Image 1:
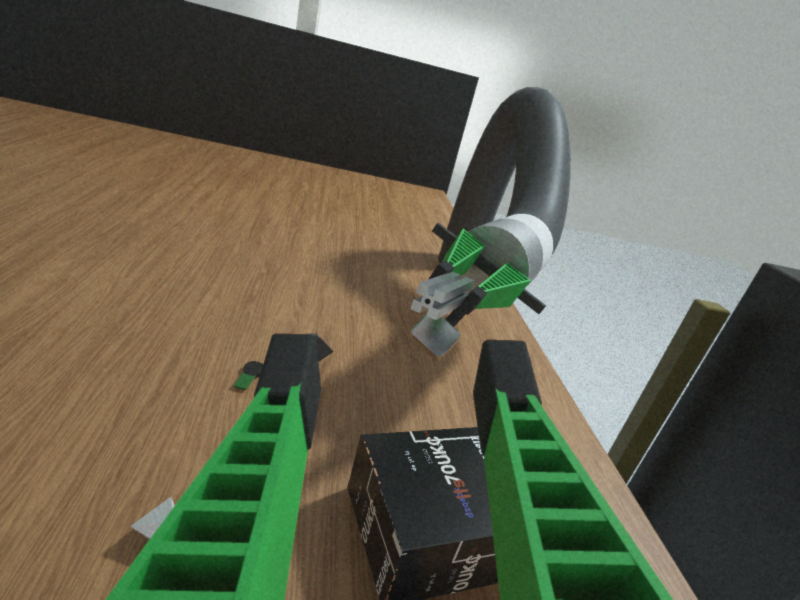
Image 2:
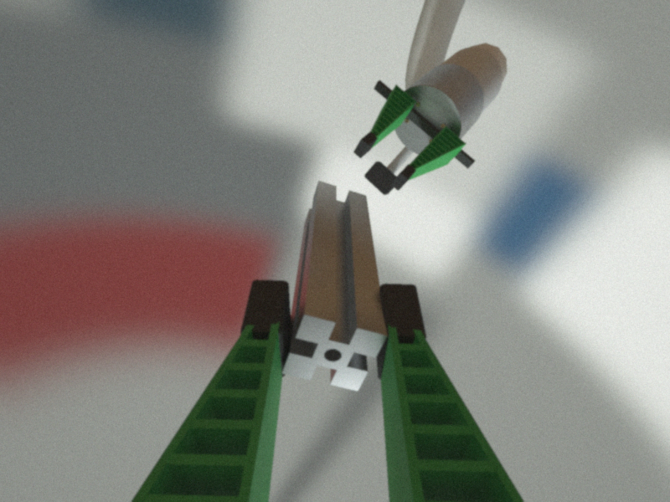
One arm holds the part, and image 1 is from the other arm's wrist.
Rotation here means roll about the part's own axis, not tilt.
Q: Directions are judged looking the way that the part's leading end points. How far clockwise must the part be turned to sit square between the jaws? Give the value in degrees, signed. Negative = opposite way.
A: -17
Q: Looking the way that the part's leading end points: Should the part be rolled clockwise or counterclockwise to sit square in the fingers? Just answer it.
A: Counterclockwise
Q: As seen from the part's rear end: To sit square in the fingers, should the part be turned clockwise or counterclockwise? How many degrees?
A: Counterclockwise, 17°
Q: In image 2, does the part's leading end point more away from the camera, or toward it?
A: Away
